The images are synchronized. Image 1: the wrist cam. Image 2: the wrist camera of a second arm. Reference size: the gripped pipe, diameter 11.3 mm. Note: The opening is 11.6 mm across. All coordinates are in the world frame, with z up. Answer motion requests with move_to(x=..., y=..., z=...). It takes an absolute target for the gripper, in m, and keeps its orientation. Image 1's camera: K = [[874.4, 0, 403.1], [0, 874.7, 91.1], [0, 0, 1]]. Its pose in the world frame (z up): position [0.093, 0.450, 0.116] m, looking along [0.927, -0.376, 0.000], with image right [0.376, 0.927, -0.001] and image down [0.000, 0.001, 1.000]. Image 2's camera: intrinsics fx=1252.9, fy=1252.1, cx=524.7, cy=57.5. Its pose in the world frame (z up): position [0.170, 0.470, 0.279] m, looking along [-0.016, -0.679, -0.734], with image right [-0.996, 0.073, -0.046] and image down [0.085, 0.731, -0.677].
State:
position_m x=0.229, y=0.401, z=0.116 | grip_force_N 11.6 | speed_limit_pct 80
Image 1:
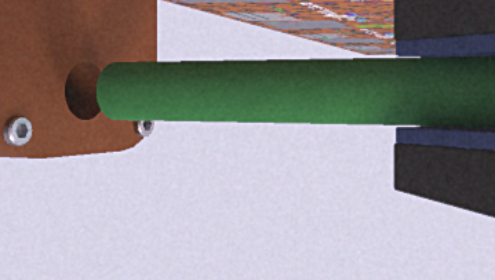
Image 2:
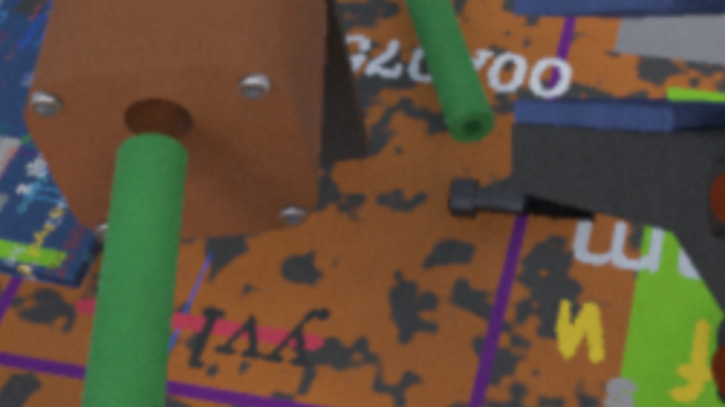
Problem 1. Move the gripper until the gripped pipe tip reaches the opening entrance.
move_to(x=0.229, y=0.393, z=0.116)
